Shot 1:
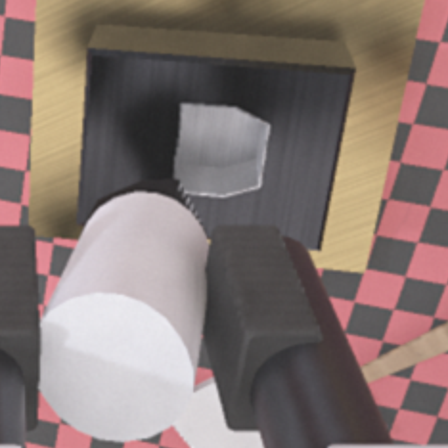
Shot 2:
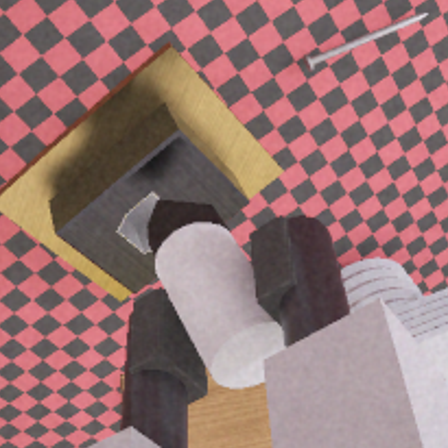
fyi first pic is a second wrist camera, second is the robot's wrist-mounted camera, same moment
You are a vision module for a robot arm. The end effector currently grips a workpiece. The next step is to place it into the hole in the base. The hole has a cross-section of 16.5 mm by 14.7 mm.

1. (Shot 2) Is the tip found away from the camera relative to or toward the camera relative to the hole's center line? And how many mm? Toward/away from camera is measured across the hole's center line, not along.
toward, 10.4 mm
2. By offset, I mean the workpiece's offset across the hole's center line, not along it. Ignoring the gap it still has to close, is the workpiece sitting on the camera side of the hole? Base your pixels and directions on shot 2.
Yes
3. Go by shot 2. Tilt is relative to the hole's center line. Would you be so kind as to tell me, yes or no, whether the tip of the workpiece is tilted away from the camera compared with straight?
No
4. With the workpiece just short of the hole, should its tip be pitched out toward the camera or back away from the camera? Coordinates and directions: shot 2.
Back away from the camera
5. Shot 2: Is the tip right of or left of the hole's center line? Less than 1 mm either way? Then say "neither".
right
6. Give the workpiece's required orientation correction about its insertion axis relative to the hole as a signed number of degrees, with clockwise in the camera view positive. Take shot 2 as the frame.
32°
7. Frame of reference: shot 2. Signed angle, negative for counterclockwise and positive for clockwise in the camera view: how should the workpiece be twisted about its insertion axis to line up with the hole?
32°
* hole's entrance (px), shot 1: [220, 152]
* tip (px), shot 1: [155, 223]
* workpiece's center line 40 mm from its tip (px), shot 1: [120, 335]
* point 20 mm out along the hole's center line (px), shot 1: [220, 199]
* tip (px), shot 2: [175, 223]
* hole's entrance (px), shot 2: [150, 226]
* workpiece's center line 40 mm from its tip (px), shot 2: [239, 329]
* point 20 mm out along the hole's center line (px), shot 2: [168, 270]
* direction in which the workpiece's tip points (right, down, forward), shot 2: [-0.41, -0.56, 0.72]
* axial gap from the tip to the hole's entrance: 16.2 mm
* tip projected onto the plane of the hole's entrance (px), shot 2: [161, 189]
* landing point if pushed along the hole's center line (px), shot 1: [160, 184]
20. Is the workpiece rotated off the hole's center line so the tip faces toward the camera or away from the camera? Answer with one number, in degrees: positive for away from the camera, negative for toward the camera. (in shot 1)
5
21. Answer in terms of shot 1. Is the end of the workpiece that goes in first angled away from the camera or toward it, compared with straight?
away
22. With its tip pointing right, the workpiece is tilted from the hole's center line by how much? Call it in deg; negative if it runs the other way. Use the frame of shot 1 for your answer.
3
